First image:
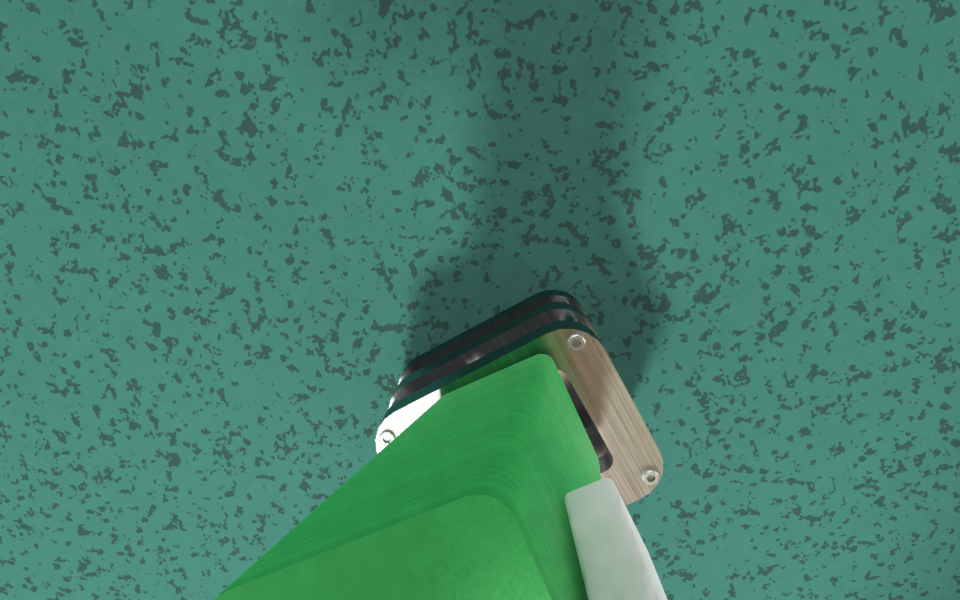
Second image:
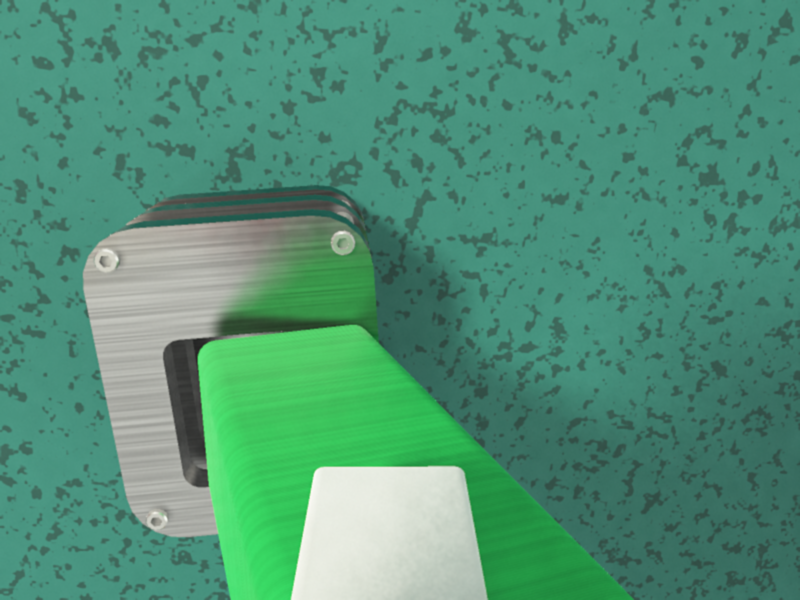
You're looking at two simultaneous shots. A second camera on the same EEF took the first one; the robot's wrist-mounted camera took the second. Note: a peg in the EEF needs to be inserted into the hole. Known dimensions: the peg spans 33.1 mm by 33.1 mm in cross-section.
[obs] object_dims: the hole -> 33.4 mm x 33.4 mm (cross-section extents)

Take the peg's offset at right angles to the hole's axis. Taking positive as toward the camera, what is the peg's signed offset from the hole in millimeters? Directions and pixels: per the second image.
+3.4 mm
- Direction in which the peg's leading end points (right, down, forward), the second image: [-0.35, -0.26, 0.90]
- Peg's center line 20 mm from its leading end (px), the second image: [313, 459]
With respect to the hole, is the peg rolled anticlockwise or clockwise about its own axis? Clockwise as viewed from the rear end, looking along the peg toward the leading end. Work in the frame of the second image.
Clockwise
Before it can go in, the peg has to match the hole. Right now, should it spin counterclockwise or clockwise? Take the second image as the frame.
counterclockwise
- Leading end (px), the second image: [289, 411]
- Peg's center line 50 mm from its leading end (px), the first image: [485, 516]
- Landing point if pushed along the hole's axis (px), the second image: [291, 400]
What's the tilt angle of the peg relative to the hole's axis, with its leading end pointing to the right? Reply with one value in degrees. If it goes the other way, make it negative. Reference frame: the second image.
-14
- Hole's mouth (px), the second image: [256, 410]
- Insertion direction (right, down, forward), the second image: [-0.09, -0.30, 0.95]
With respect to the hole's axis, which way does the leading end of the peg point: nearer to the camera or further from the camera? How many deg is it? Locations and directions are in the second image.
Further, 5°
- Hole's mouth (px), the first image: [533, 443]
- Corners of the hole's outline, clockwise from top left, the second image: [159, 341], [331, 327], [344, 473], [185, 489]
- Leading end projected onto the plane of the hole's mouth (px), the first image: [516, 424]
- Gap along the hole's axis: 4.8 mm
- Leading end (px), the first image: [516, 433]
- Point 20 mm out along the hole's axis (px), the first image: [539, 487]
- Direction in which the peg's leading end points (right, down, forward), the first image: [0.17, -0.04, 0.98]
